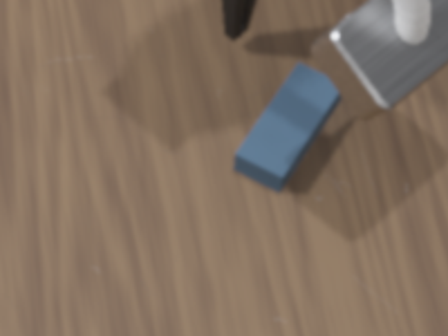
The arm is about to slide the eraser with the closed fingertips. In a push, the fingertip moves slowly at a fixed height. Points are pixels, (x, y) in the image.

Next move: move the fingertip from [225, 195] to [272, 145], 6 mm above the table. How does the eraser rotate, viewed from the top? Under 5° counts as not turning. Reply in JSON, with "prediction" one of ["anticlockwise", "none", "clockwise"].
{"prediction": "none"}
